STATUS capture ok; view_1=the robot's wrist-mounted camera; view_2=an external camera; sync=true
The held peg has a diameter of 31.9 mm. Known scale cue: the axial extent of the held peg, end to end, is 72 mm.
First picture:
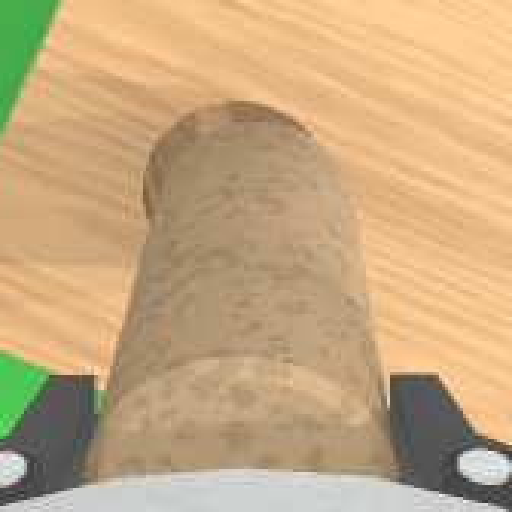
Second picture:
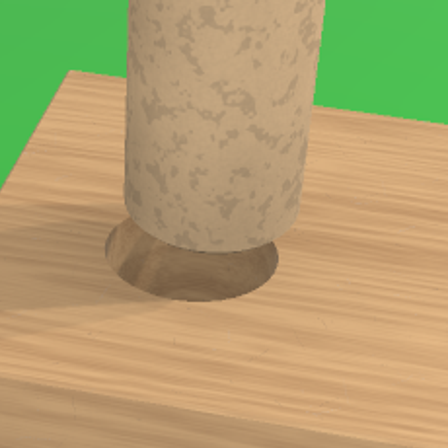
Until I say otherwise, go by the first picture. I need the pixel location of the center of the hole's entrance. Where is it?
(237, 192)
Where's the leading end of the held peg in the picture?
(255, 211)
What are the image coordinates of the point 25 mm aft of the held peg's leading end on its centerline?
(252, 282)
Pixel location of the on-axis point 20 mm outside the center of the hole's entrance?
(236, 233)
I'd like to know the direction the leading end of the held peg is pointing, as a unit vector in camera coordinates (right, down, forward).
[0.01, -0.32, 0.95]
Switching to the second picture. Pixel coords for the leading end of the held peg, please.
(211, 205)
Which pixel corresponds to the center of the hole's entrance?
(191, 251)
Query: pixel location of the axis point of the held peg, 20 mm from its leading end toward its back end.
(218, 109)
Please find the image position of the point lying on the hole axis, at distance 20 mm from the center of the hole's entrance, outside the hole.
(198, 155)
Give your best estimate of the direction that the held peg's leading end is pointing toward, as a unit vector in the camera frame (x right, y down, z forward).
[-0.04, 0.70, 0.71]
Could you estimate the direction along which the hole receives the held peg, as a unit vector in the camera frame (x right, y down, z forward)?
[-0.06, 0.75, 0.66]
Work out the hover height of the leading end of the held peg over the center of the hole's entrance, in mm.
10
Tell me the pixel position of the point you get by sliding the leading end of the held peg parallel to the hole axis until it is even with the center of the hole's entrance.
(207, 250)
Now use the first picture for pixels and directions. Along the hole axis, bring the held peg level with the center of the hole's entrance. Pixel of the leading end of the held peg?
(255, 192)
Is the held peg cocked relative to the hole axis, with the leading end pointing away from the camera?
No
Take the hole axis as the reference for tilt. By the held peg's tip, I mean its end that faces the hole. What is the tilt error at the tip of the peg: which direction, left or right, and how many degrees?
Right, 2°
